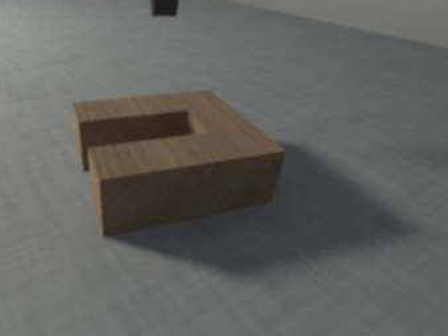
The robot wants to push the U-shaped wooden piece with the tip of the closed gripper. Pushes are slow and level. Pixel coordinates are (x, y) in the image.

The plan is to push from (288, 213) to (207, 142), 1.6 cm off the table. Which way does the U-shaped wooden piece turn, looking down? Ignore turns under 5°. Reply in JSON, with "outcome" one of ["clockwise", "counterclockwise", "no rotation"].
{"outcome": "counterclockwise"}
